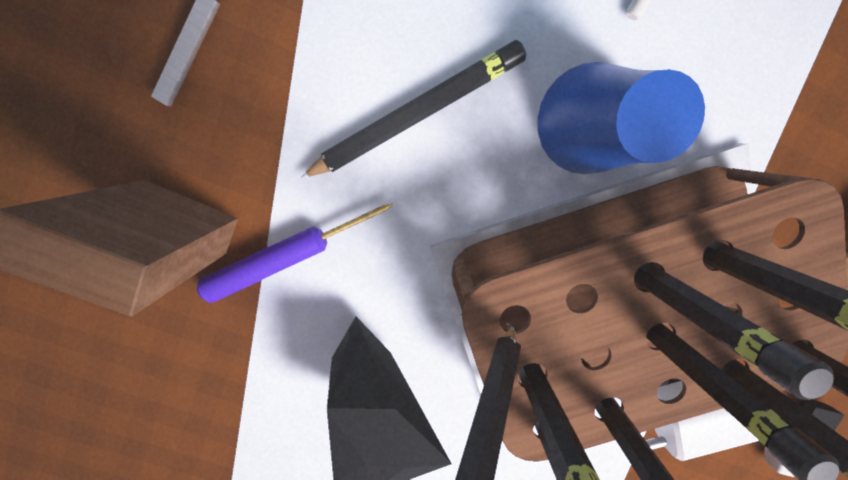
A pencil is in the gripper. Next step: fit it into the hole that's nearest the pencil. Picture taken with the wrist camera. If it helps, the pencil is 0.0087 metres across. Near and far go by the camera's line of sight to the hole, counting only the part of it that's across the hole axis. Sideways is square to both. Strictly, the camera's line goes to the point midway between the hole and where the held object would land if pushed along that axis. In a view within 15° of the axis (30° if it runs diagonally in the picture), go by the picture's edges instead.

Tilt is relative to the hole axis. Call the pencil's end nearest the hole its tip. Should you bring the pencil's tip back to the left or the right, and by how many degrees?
The left, 19°
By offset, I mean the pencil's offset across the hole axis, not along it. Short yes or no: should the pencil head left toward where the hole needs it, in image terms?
No
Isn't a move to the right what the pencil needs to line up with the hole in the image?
Yes
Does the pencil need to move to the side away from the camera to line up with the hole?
No
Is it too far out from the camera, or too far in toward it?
Too far out from the camera, 2 mm.
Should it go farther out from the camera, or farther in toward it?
Farther in toward the camera, 2 mm.
